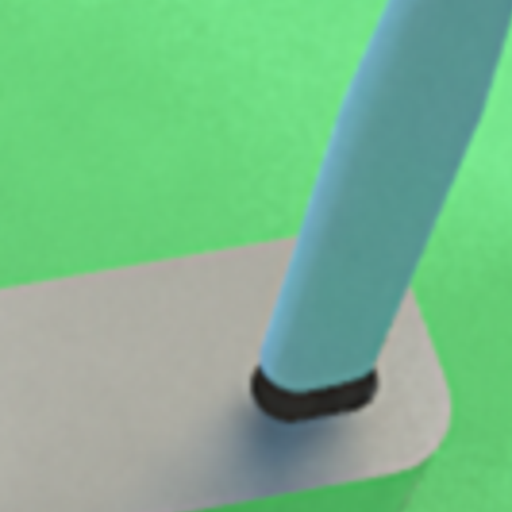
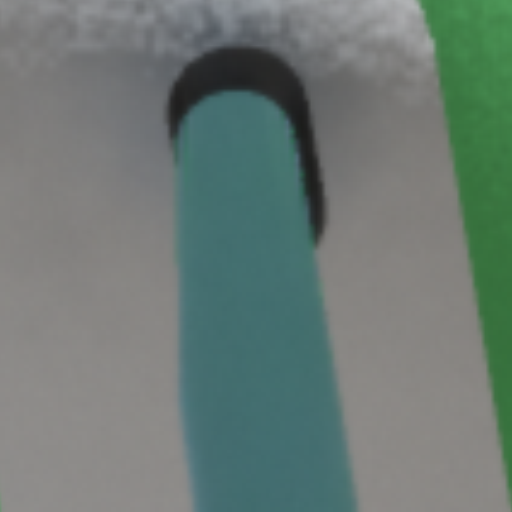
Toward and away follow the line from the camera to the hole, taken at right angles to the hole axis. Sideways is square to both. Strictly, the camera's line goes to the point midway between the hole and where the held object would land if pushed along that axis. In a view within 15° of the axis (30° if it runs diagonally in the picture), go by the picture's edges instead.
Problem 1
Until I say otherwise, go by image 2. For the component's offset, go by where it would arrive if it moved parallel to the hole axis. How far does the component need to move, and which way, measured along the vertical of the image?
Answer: 0.7 mm toward the top

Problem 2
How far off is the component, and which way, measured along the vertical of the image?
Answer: 0.7 mm toward the bottom

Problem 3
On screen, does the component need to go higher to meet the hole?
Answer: Yes
